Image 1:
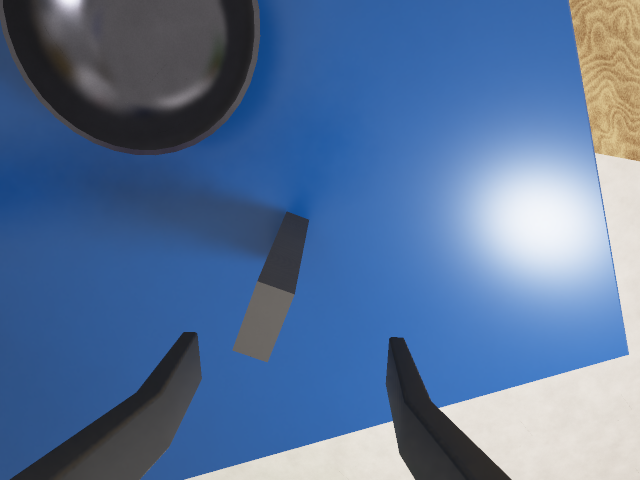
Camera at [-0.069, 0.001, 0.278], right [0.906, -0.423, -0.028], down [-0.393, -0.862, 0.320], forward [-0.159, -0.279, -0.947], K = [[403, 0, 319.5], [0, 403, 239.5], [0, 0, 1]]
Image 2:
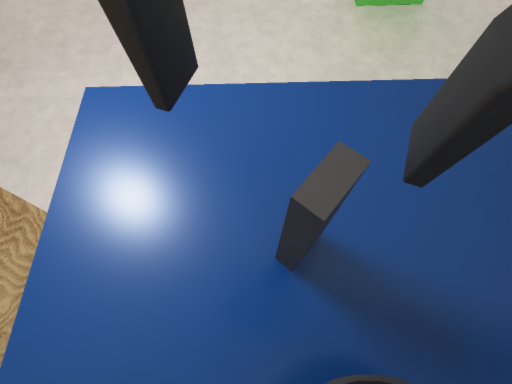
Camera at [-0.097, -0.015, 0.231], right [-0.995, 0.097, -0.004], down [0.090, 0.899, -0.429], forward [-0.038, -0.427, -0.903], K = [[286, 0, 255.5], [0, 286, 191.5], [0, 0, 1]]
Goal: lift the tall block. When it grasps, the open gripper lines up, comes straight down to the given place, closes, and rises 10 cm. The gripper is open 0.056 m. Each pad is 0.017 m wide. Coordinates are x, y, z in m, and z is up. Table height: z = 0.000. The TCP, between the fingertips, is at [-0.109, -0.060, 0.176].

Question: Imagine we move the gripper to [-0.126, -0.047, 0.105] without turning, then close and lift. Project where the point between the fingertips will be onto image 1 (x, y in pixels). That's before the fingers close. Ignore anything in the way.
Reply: [263, 258]

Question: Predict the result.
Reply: A finger catches its edge, and pushes it aside.

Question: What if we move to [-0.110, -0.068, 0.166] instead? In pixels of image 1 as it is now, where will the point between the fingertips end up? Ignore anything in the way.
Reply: [305, 362]

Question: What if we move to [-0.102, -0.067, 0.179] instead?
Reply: [323, 377]
